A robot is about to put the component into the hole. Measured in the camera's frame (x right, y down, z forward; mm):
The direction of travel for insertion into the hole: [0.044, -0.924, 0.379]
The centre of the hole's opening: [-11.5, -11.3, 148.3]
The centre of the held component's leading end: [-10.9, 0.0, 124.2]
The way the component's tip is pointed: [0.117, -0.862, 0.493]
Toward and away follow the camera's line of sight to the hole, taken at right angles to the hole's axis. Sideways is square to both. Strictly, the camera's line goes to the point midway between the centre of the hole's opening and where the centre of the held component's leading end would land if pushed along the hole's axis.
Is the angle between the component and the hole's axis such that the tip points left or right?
right
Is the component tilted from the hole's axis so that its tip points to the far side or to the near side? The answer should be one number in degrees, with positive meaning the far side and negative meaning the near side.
7
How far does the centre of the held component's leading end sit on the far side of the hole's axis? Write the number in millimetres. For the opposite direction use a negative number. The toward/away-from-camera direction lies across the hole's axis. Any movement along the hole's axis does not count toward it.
-18.1
